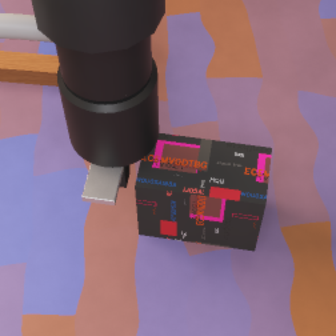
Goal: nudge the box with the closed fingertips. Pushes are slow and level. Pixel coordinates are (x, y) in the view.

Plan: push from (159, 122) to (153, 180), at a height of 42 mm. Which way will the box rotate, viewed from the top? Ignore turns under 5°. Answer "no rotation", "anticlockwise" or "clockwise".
anticlockwise
